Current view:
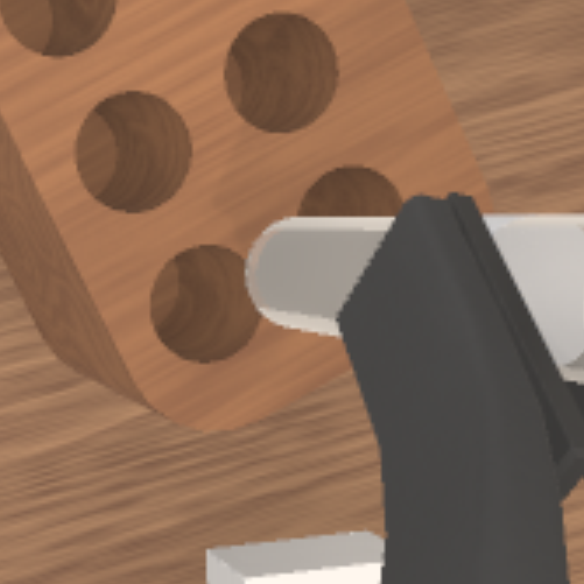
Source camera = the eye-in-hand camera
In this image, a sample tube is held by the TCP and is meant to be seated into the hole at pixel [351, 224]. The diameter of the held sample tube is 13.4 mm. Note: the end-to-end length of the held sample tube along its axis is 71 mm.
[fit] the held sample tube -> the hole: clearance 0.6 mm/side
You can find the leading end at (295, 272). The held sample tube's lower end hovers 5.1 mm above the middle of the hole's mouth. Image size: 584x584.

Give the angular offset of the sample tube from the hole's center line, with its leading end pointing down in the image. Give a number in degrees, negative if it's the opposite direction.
2
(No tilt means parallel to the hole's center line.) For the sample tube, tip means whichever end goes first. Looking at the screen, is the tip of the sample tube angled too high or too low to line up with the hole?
Too low
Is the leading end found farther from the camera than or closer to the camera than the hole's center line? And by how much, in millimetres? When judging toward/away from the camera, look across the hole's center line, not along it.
9 mm closer
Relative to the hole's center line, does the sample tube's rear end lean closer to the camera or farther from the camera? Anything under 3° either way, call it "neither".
neither
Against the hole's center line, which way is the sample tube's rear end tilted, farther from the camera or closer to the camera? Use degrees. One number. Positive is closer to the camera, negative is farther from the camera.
1
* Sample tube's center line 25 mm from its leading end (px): (389, 280)
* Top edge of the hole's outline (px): (360, 166)
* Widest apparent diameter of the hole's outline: 118 px
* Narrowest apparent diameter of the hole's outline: 110 px
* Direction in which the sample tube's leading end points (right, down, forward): [-0.13, -0.07, 0.99]
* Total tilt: 2°
